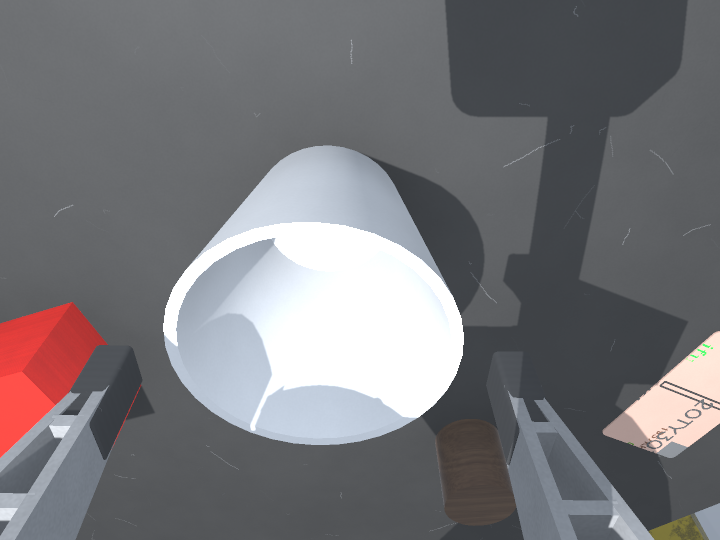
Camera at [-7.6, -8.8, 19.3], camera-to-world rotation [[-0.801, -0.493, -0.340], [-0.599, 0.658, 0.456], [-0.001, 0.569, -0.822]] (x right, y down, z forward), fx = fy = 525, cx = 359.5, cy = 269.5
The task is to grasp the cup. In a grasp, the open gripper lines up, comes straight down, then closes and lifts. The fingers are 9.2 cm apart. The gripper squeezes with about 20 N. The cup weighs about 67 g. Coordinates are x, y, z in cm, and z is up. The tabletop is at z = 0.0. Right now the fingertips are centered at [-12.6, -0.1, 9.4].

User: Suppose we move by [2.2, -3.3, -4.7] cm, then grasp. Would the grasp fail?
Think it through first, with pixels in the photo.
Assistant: Open fingertips: [169, 152] and [482, 158]
Their height above the table: 4.7 cm
Way in: clear.
The fingers overlap it by 3.5 cm from their tips.
They only catch its edge, so the first finger pushes it aside.
Answer: Yes.

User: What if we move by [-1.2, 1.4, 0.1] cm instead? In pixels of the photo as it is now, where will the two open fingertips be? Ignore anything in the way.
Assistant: [156, 413] and [483, 418]

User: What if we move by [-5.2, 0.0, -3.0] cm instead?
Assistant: [313, 366] and [580, 370]

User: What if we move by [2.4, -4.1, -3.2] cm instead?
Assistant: [159, 145] and [512, 152]

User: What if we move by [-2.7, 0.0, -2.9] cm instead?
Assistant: [247, 334] and [529, 339]

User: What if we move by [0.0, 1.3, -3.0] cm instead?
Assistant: [154, 321] and [441, 325]

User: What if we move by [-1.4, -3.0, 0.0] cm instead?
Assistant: [243, 316] and [617, 322]

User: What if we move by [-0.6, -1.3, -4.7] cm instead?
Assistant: [223, 246] and [502, 251]
